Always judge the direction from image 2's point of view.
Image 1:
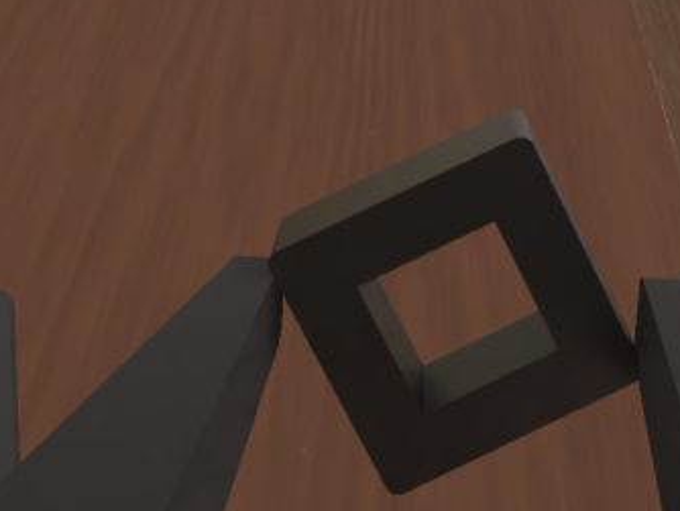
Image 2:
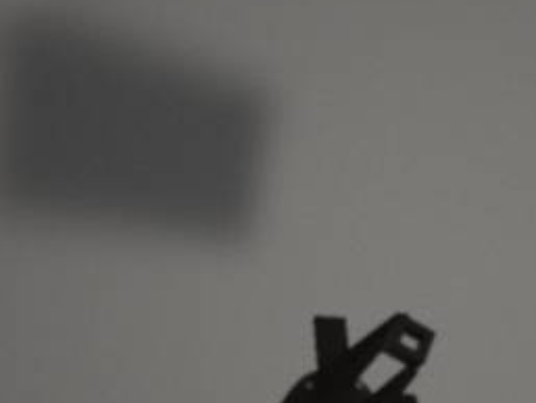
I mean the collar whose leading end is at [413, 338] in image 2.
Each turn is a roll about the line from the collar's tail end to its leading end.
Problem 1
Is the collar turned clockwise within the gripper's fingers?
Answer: yes
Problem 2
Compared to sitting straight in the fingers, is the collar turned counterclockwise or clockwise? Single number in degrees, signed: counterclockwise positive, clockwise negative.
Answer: -29.2
